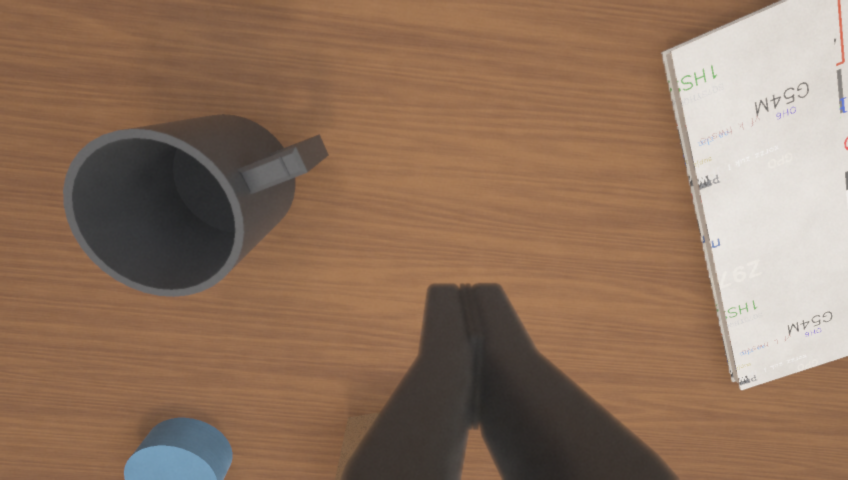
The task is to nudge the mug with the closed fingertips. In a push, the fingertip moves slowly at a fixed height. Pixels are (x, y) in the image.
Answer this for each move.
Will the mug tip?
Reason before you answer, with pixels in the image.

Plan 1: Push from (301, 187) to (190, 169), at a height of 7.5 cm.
Center of mass: (216, 188)
The push is 7.5 cm up, and the edge of the base is 4.2 cm past the center of mass.
Tipping takes table friction over about 0.6, and most tables have less.
Answer: No
